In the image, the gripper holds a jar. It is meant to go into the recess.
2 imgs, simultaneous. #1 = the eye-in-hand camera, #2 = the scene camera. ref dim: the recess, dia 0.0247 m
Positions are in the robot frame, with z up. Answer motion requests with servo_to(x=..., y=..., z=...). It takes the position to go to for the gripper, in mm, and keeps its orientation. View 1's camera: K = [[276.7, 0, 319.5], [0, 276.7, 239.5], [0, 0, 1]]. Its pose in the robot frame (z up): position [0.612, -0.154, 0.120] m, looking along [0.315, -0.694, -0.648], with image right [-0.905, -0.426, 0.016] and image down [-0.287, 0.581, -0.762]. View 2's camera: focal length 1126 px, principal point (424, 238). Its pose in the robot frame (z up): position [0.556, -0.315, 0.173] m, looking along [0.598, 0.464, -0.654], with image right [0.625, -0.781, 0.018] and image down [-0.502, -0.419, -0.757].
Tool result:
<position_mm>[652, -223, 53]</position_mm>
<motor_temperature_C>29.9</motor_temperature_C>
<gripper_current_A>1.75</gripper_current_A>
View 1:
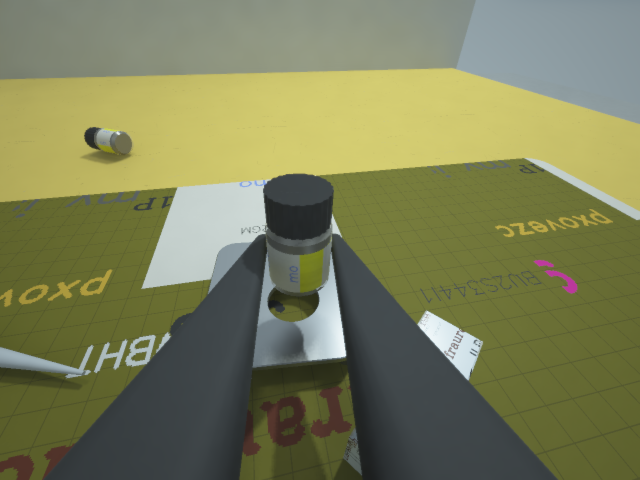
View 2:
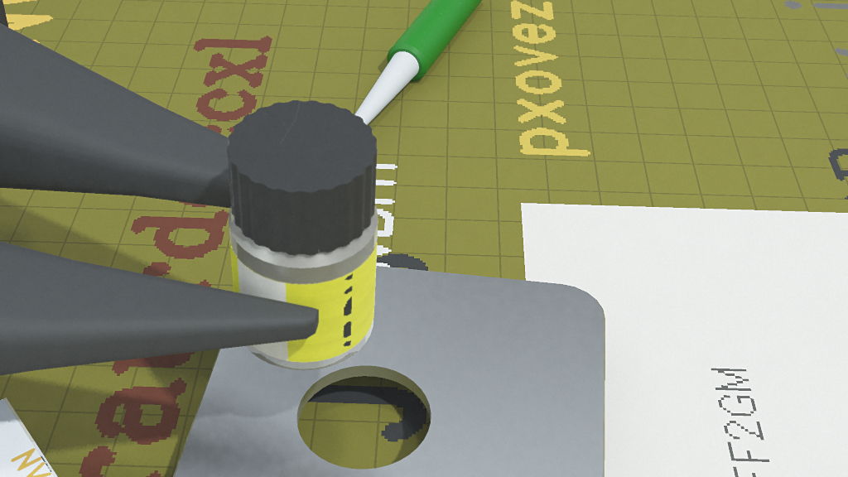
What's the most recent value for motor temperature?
29.9 C
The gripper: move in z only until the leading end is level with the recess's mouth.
servo_to(x=652, y=-223, z=28)
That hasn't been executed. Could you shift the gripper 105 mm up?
servo_to(x=652, y=-223, z=158)
